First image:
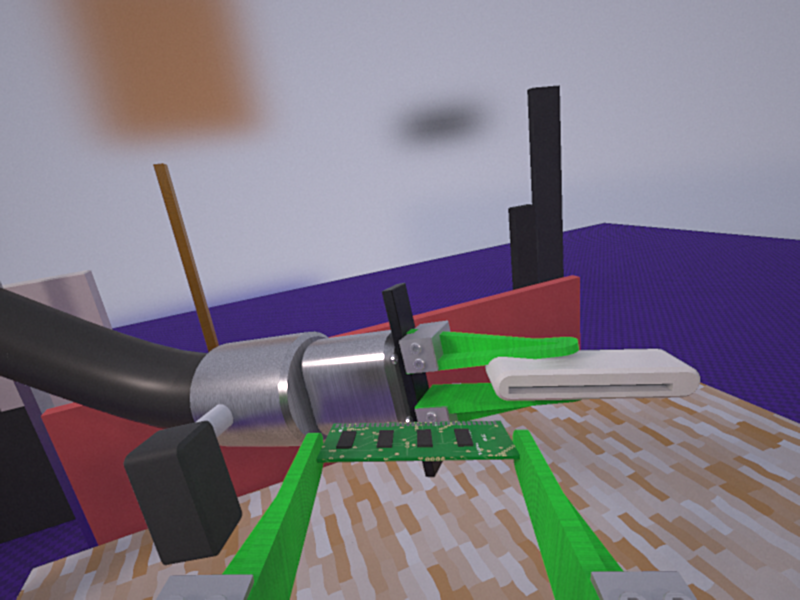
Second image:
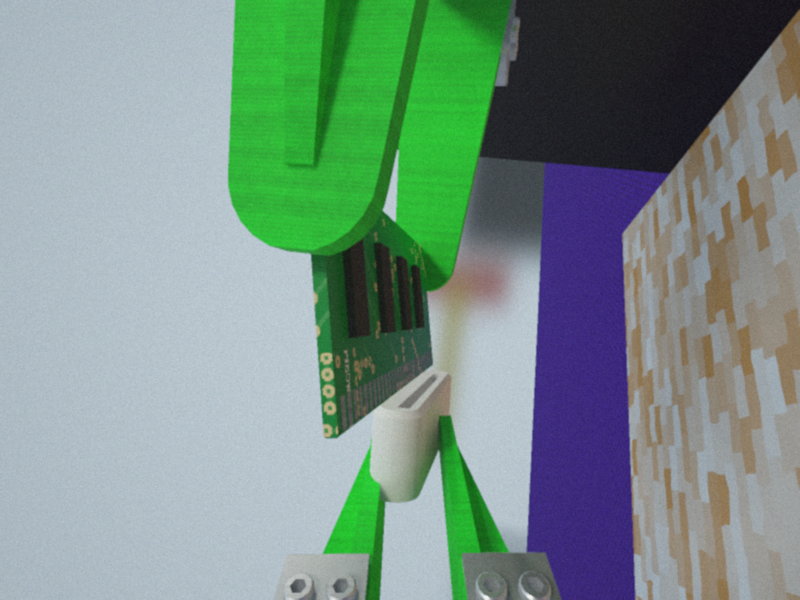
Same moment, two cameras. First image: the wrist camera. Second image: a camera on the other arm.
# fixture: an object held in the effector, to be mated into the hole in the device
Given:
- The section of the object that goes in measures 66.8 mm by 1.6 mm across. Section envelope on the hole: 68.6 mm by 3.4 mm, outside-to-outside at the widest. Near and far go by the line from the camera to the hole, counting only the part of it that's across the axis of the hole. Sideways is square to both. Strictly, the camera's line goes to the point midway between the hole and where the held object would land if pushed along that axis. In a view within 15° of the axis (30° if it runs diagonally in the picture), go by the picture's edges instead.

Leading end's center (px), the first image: [416, 423]
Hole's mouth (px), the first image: [590, 388]
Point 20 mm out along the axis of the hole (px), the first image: [612, 411]
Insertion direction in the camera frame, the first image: [0.02, -0.23, 0.97]
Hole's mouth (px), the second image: [424, 387]
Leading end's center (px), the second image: [401, 386]
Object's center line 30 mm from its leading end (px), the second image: [388, 221]
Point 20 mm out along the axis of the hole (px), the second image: [427, 330]
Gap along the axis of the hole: 13.0 mm
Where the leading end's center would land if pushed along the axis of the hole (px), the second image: [397, 459]
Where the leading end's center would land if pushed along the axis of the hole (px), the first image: [416, 408]

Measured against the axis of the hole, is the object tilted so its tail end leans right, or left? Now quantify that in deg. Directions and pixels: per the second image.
Left, 8 deg

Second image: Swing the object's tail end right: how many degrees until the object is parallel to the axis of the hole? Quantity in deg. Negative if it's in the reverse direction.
+8

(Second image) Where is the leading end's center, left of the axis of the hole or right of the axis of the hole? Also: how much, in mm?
Left, 5.3 mm

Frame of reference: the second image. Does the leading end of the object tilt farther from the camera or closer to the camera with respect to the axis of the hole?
Closer

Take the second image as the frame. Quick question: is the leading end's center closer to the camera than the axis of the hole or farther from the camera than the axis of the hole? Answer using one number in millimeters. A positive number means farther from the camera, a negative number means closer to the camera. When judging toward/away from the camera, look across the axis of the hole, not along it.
-73.7

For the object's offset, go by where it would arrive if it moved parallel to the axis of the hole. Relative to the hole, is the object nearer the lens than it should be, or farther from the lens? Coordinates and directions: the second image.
Nearer
